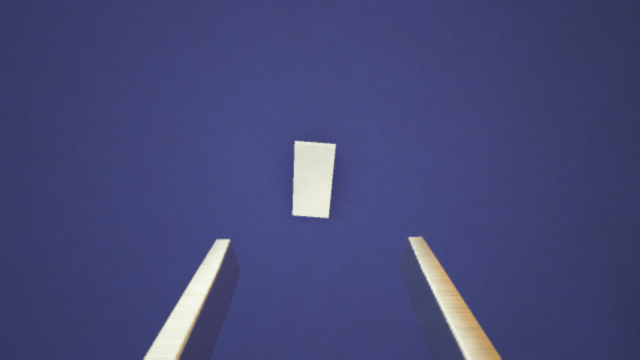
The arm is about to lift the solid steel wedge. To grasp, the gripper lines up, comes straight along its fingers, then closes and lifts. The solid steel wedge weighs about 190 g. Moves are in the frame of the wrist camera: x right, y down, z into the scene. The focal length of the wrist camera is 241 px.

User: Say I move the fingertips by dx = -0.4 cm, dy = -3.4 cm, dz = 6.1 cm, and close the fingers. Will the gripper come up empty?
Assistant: Yes.

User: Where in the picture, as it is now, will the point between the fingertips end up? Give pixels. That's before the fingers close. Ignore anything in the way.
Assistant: [313, 178]
